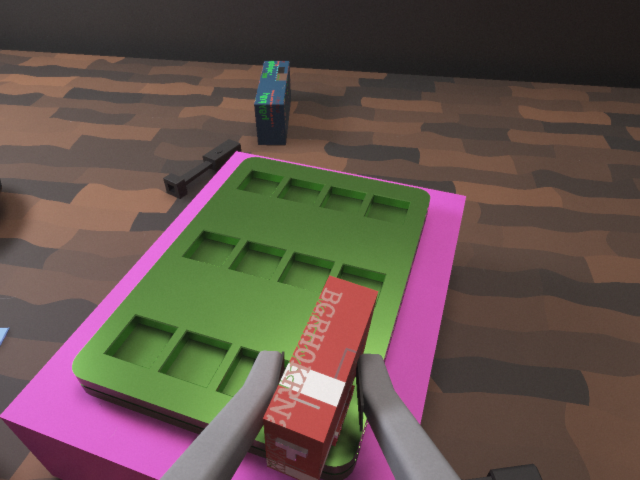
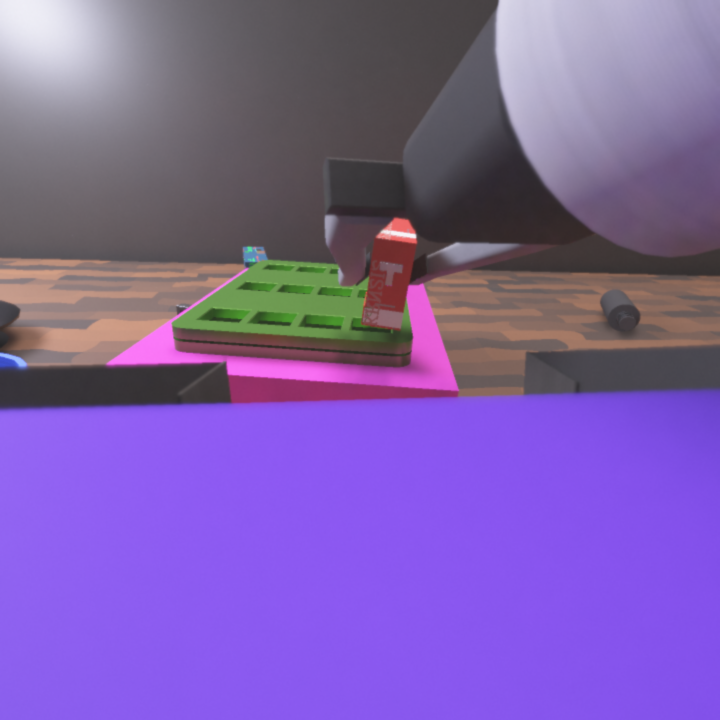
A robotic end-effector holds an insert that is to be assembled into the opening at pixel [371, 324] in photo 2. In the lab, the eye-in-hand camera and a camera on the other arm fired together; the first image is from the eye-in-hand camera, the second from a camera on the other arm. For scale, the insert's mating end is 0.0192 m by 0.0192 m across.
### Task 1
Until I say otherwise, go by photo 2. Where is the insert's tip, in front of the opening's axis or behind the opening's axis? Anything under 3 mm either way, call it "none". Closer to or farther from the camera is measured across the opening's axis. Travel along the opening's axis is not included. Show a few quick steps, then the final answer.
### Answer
Photo 2: bottom at [381, 320], opening at [371, 324]
Photo 1: bottom at [318, 412], opening at [315, 395]
Let g be the gap along the axis, d the offset away from photo 2's camera, and s the offset to the right in photo 2
s ≈ 4.7 mm
In photo 2 it looks 2.4 mm out along the axis: 0.94 g + 0.33 d = 2.4
In photo 1 it looks -5.9 mm out along the axis: 0.5 g + 0.81 d - 0.3 s = -5.9
Solving: g = 5.7 mm, d = -9.1 mm
Answer: in front
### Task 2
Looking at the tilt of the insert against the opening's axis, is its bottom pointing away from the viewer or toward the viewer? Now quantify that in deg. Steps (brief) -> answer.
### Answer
If it were straight, the insert would be seen about 71° from end-on
It's seen about 67° from end-on
Its upper end leans 71 - 67 = 4° toward the viewer, so its bottom points away from the viewer
Answer: away, 4°
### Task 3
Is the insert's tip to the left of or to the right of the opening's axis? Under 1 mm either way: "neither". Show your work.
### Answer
Bottom at [381, 320], opening at [371, 324]
Gap along the axis ≈ 5.8 mm
Pushed straight in, it lands at [380, 331]
Its miss has a component of 9.0 px to the right
Scale that way ≈ 1.92 px/mm
Offset = 9.0 / 1.92 = 4.7 mm
Answer: right
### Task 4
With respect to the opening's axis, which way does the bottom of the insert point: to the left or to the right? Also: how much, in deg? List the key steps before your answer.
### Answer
Bottom at [381, 320]
30 mm back along its center line: [390, 262]
If it were straight, that would be at [385, 260]
The difference has a component of 5.0 px to the right
At about 2.11 px/mm, that's 5.0 / 2.11 = 2.4 mm
Its upper end leans asin(2.4 / 30) = 5° that way, so its bottom points to the left
Answer: left, 5°
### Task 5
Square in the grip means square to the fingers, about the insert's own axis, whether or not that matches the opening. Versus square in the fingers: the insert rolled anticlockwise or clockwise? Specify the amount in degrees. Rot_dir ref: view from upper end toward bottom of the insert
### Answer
clockwise, 19°
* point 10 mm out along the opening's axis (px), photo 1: [315, 381]
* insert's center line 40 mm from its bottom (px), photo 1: [325, 357]
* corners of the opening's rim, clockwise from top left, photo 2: [353, 316], [391, 319], [392, 332], [349, 330]
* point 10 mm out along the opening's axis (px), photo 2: [372, 306]
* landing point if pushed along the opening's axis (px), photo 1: [318, 420]
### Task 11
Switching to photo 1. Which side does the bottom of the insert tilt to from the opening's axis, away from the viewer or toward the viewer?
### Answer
away
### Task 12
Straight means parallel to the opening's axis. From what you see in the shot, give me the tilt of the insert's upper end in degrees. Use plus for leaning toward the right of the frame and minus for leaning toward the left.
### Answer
3°
